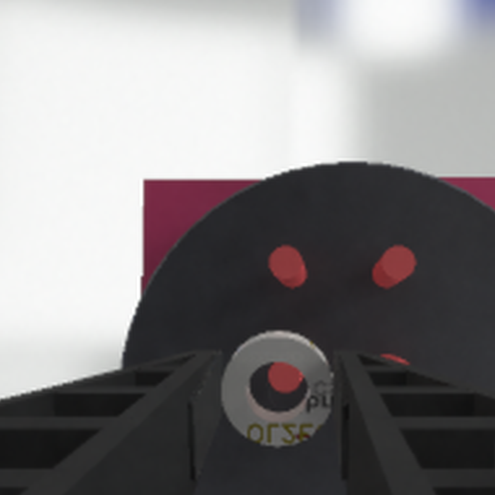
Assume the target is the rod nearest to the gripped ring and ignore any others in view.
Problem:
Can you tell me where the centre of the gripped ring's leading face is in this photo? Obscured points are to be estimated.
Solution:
(278, 383)
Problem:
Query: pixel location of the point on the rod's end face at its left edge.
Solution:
(268, 375)
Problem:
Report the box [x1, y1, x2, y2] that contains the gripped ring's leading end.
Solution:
[225, 331, 332, 434]
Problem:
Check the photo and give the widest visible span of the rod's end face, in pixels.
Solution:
33
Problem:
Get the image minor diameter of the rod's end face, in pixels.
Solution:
33
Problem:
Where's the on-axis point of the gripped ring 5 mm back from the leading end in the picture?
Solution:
(277, 391)
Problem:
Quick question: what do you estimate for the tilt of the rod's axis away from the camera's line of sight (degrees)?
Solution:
6
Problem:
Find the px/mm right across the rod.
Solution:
5.4
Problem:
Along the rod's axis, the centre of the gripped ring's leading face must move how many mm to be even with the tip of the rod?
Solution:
Unclear when looking along the axis: probably 5 to 17 mm. A side view would help.
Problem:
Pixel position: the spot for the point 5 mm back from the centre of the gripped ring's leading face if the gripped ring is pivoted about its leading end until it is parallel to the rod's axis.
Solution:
(276, 386)
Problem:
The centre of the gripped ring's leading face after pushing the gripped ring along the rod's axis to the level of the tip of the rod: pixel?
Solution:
(281, 380)
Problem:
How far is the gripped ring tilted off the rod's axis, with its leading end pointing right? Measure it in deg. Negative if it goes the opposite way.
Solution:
-2
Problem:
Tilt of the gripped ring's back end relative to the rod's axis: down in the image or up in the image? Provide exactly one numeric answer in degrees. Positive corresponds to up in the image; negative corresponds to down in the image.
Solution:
-11
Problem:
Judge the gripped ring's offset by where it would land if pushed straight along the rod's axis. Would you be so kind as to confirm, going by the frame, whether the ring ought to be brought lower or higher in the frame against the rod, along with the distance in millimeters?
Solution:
Higher, 1 mm
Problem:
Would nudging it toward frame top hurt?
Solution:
No
